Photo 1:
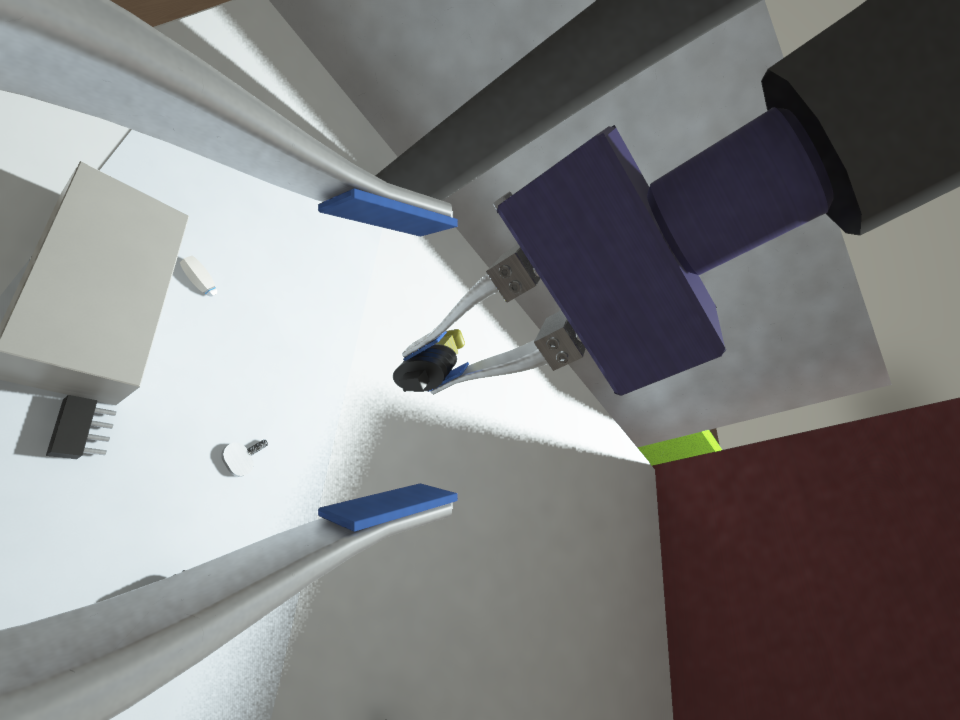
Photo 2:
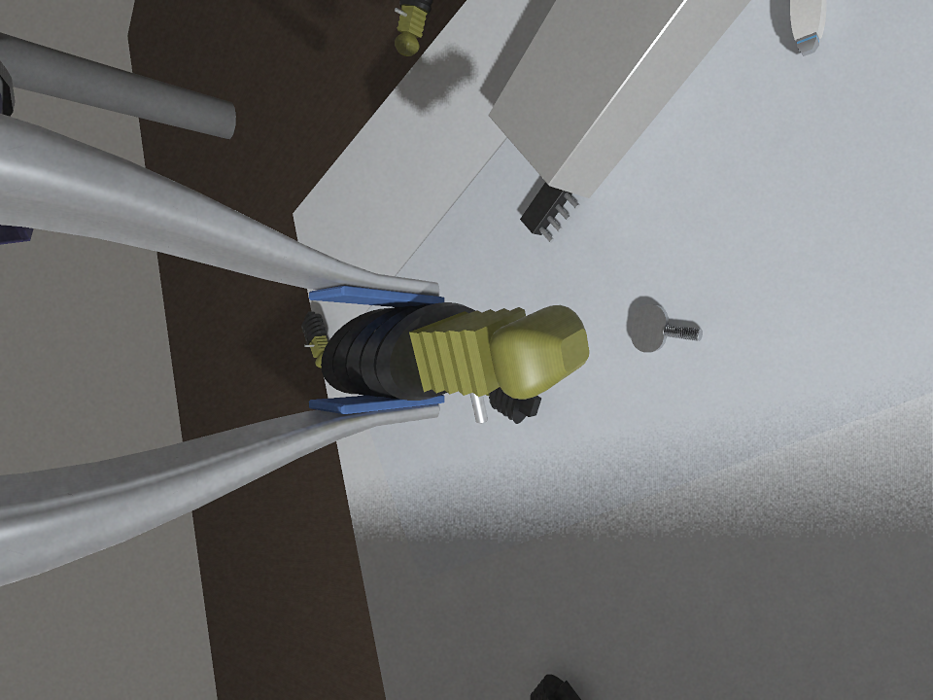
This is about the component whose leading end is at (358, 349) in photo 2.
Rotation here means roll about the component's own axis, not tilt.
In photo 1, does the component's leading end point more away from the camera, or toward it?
Toward
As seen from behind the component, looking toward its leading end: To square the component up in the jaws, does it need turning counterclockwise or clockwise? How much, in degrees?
Clockwise, 18°
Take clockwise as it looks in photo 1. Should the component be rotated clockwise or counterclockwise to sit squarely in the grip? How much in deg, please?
Counterclockwise, 18°
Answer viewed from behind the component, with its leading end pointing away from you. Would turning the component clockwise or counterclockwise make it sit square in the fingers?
Clockwise
